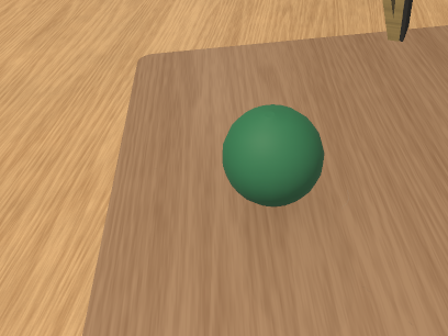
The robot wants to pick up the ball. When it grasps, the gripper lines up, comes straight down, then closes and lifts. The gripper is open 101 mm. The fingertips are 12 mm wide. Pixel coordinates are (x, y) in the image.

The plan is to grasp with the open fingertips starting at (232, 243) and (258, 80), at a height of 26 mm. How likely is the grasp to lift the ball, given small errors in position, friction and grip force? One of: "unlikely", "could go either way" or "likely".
could go either way
